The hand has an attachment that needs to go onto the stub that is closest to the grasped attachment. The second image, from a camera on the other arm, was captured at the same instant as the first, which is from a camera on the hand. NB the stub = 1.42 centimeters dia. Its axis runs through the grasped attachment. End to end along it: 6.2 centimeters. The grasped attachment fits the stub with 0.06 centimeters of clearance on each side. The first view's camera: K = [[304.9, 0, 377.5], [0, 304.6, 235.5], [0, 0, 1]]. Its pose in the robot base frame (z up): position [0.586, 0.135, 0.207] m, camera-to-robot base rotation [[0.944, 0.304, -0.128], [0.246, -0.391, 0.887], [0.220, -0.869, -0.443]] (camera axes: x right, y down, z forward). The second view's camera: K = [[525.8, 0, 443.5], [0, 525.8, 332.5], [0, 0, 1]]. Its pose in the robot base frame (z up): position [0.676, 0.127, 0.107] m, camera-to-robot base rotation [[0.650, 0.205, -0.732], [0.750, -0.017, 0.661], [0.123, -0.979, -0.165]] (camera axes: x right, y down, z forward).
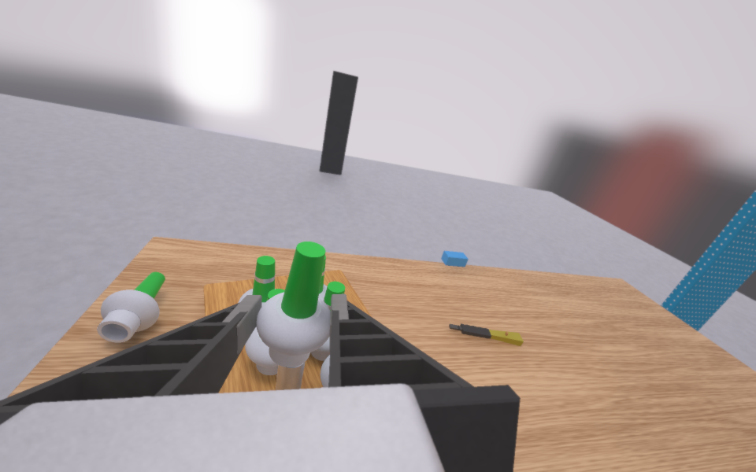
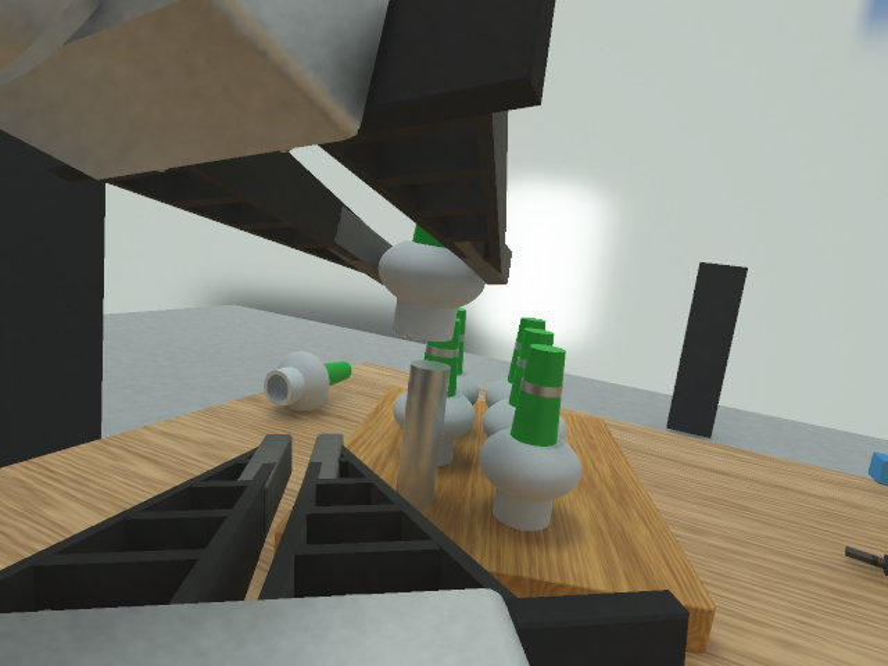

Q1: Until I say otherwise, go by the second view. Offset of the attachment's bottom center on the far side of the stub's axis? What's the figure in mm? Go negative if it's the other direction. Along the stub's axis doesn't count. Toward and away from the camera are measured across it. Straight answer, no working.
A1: -4.0
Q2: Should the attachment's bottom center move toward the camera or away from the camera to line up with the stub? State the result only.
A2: Away
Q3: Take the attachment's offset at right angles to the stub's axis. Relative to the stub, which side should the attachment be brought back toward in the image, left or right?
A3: Right
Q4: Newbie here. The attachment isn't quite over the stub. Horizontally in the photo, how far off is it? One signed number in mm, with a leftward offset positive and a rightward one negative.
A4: +4.1 mm
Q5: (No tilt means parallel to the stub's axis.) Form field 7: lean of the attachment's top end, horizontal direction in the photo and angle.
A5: Right, 2.4°
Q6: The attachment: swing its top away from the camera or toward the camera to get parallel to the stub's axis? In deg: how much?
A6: Away, 1.9 degrees
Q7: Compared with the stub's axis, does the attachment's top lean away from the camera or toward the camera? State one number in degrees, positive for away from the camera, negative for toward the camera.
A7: -1.9
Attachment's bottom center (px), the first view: (289, 350)
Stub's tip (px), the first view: (292, 357)
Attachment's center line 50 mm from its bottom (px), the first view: (306, 272)
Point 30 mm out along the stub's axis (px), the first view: (298, 315)
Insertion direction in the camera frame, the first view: [-0.22, 0.87, 0.44]
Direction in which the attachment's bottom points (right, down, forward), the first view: [-0.27, 0.86, 0.44]
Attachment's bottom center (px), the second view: (422, 334)
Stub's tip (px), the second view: (430, 365)
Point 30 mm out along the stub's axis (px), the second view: (441, 279)
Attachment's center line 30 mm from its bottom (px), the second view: (436, 245)
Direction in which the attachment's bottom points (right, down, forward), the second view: [-0.17, 0.97, 0.20]
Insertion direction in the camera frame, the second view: [-0.12, 0.98, 0.16]
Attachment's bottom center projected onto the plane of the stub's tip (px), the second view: (418, 366)
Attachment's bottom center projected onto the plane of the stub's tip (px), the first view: (287, 365)
